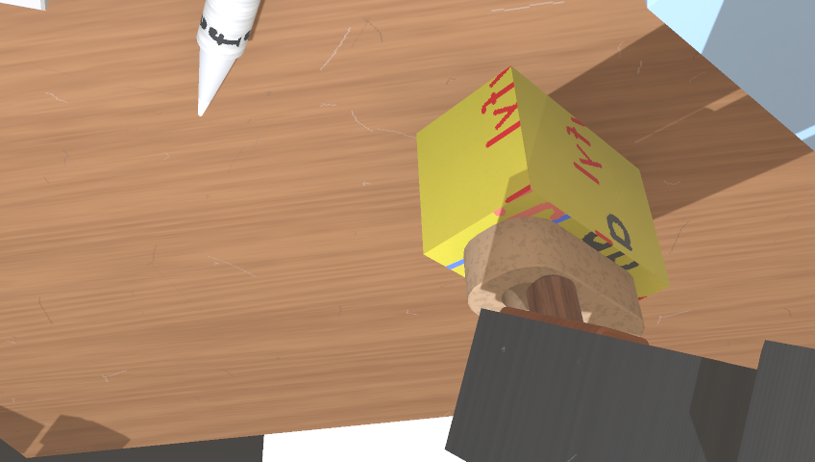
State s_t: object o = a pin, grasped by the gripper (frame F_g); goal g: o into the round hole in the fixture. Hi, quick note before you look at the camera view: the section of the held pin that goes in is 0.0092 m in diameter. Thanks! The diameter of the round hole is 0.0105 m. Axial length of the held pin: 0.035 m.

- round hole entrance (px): (526, 296)
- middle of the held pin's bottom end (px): (549, 284)
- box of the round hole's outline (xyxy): [501, 282, 552, 310]
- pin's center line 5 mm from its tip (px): (553, 306)
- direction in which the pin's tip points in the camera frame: [-0.06, -0.77, 0.64]
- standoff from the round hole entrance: 6.9 mm
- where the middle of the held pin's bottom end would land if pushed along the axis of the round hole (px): (544, 254)
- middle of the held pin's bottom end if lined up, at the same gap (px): (531, 325)
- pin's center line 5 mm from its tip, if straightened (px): (553, 307)

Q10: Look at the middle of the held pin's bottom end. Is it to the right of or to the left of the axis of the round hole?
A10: right

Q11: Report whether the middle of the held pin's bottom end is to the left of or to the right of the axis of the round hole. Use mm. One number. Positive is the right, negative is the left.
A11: 4.7

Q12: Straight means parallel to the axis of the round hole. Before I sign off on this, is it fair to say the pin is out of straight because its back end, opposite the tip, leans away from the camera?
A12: No

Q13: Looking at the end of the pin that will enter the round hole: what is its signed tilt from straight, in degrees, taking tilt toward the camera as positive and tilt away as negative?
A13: -2°

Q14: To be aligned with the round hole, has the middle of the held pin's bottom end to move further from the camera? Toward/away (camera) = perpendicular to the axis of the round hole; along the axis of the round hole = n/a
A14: yes

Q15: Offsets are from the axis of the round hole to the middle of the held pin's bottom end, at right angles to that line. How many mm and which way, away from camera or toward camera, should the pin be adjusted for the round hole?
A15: 14.4 mm away from the camera.
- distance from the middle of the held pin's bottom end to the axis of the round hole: 15.1 mm
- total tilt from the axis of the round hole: 3°
